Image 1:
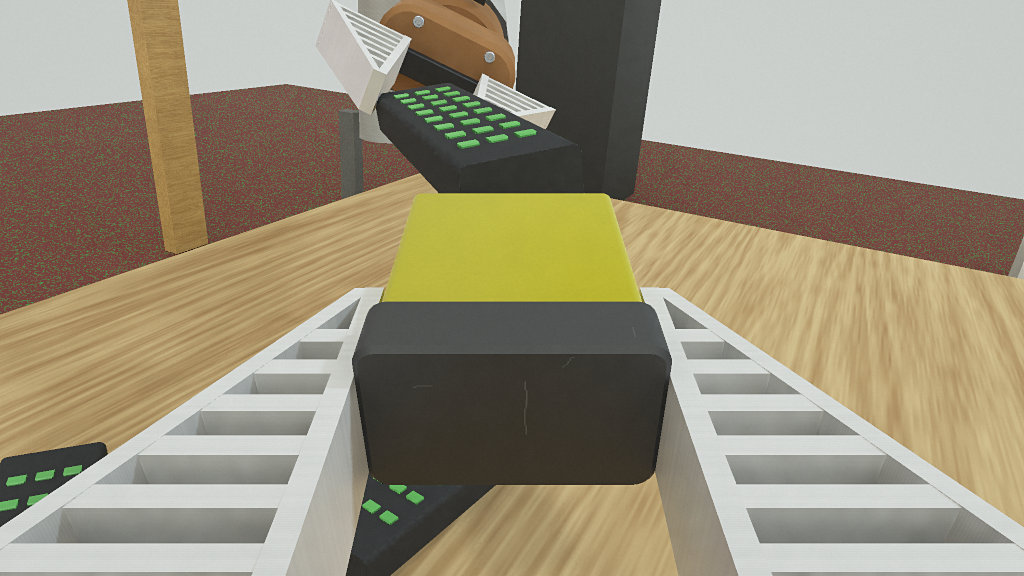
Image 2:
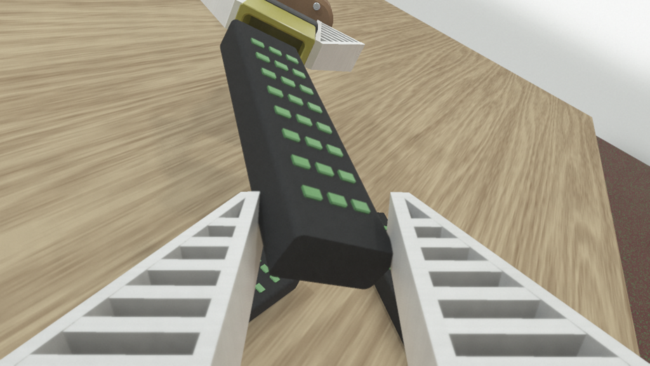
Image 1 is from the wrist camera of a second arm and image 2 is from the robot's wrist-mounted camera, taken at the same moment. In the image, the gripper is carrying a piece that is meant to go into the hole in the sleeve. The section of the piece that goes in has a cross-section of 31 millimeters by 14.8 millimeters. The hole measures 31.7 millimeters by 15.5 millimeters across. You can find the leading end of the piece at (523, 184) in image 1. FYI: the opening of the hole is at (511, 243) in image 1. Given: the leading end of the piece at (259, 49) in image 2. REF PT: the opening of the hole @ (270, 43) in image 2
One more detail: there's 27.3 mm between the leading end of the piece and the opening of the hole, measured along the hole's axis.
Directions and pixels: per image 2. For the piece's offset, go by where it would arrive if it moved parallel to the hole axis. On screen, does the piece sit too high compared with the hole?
Yes
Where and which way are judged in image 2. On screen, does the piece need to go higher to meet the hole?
No
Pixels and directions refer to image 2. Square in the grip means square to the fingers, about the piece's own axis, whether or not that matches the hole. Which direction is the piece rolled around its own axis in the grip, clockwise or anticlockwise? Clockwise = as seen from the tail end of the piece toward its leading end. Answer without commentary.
clockwise
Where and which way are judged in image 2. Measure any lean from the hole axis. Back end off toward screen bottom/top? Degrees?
Toward screen bottom, 14.7°
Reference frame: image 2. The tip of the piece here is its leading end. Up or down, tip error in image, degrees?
Up 14.7°
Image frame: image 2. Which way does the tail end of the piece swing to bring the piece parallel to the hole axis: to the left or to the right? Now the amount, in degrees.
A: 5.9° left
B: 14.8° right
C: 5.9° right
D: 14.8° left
D
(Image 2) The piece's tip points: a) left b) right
a
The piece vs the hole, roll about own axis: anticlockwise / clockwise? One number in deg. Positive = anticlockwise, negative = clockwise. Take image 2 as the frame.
-4.9
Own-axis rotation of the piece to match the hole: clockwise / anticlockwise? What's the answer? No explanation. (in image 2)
anticlockwise
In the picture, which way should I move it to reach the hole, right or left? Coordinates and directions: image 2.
right
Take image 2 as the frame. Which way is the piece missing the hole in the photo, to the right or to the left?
It's missing it to the left.
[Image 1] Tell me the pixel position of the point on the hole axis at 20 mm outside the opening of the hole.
(511, 203)
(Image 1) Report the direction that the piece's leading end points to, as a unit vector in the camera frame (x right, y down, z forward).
[0.34, 0.39, -0.86]
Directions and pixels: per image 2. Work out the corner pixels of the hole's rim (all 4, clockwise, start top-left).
(245, 12), (306, 43), (293, 72), (233, 43)
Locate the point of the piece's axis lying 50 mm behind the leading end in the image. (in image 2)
(282, 113)
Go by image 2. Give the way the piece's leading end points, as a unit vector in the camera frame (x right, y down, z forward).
[-0.27, -0.66, 0.70]
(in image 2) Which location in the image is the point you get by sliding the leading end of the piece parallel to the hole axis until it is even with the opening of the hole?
(266, 37)
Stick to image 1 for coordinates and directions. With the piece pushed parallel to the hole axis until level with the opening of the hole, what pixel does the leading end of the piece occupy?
(525, 237)
